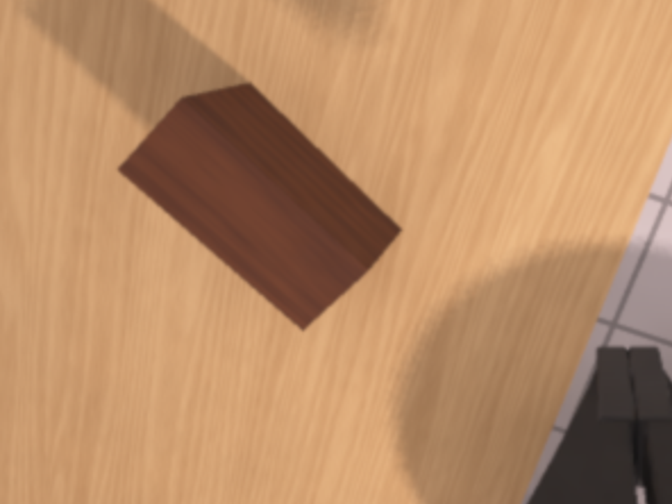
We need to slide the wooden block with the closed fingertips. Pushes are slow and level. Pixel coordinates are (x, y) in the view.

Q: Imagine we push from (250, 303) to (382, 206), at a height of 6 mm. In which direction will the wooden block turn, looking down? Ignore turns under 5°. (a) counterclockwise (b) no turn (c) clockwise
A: a
